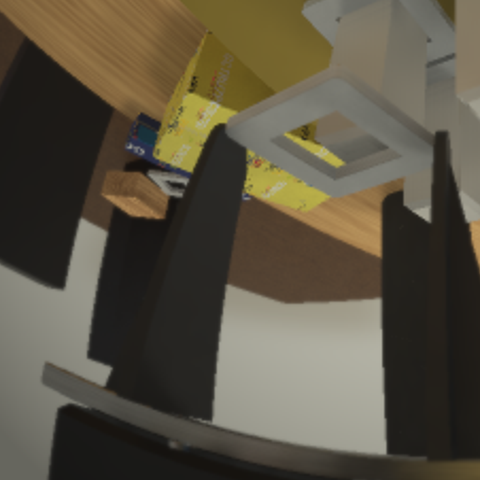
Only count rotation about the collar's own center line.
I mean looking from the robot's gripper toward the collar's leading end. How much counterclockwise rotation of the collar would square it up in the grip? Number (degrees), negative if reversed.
-30
